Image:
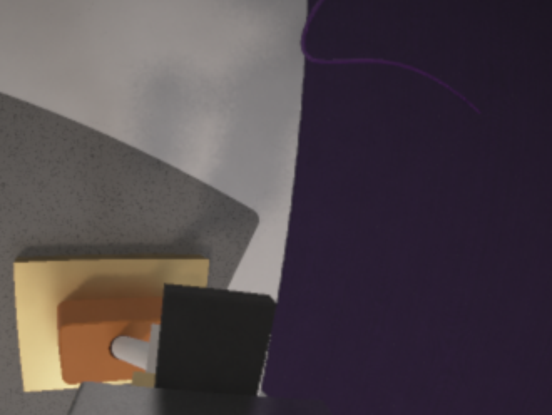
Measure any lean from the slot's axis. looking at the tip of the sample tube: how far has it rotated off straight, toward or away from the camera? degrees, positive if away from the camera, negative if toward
+13°
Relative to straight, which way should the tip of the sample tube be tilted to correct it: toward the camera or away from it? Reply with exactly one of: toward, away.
toward
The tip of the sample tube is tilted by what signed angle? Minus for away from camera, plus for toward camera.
-13°
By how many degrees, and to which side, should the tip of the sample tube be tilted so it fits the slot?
14° to the right
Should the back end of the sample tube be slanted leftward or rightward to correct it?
It should be slanted leftward.
